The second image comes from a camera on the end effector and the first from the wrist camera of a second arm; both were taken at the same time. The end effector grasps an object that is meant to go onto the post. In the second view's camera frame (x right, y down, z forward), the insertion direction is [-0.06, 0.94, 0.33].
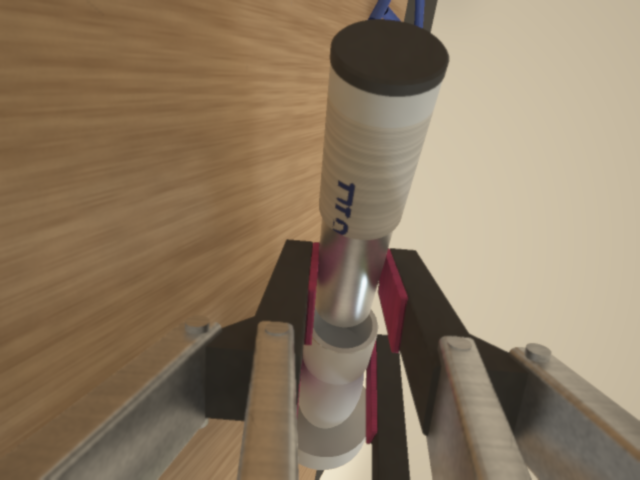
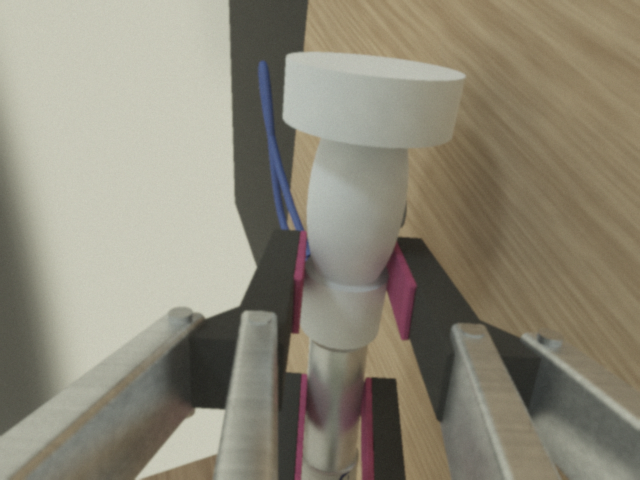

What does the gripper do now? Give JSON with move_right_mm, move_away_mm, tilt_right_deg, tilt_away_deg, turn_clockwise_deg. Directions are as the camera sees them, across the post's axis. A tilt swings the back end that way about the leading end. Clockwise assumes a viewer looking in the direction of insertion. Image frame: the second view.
{"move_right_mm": 0.4, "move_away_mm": 4.4, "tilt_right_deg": -2, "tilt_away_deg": 8, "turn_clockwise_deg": 0}

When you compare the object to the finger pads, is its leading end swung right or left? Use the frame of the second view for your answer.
left
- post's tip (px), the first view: (343, 301)
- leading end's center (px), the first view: (342, 322)
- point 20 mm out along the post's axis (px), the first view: (338, 327)
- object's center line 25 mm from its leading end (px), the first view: (334, 358)
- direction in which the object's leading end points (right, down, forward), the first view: [0.09, -0.71, -0.69]
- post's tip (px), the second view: (339, 336)
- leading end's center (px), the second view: (339, 323)
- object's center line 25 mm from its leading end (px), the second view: (348, 259)
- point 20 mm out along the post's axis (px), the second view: (343, 284)
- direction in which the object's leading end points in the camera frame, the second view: [-0.09, 0.89, 0.45]
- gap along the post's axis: 7 mm
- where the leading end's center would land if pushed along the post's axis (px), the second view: (337, 342)
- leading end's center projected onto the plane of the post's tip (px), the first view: (344, 312)

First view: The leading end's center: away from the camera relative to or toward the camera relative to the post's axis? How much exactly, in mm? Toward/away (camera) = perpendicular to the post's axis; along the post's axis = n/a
toward, 4 mm
